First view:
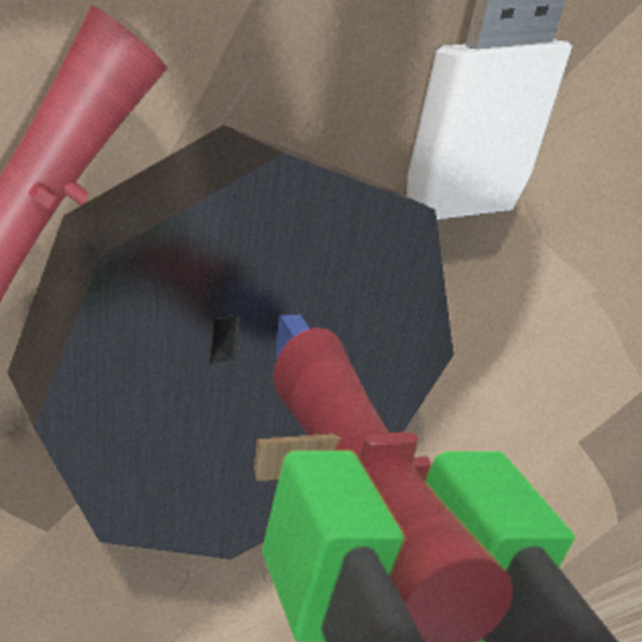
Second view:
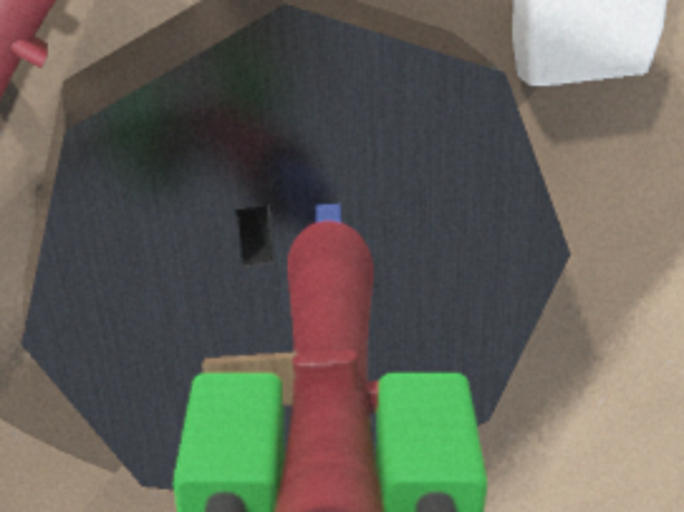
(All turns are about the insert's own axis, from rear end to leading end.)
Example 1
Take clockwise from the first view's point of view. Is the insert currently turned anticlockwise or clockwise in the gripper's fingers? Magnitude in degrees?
anticlockwise, 5 degrees
